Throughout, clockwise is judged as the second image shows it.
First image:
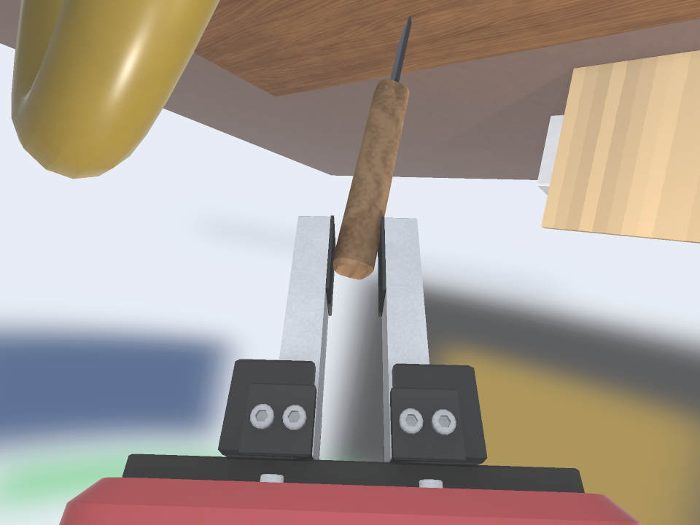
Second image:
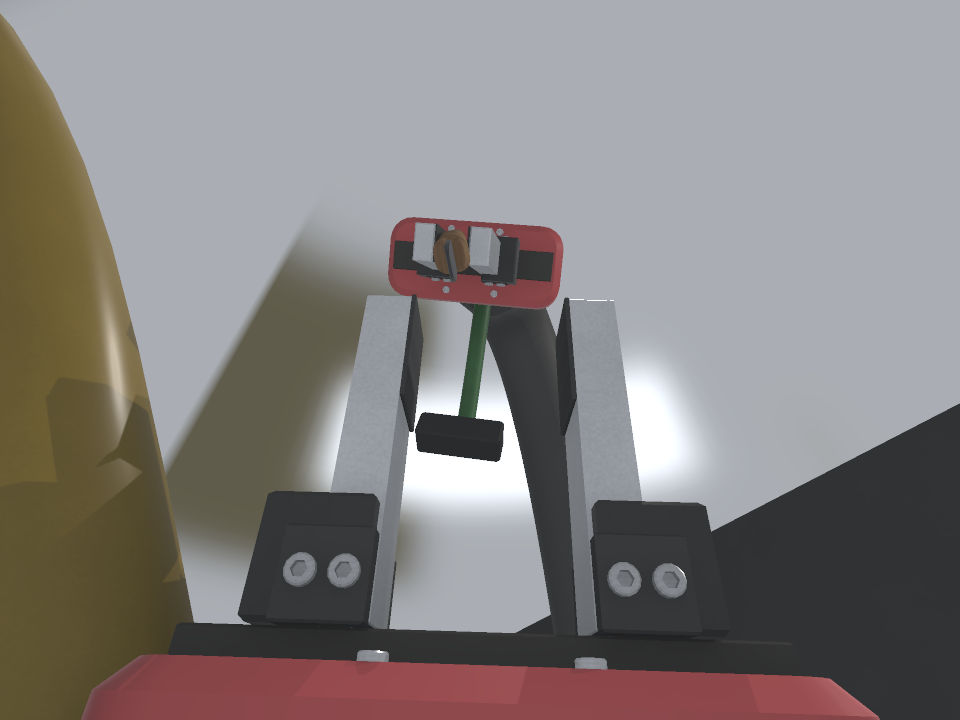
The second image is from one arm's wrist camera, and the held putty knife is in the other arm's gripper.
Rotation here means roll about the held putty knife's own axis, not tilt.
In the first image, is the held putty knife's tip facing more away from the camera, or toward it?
away
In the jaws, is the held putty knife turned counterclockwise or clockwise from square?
counterclockwise
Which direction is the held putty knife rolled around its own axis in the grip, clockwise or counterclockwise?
counterclockwise
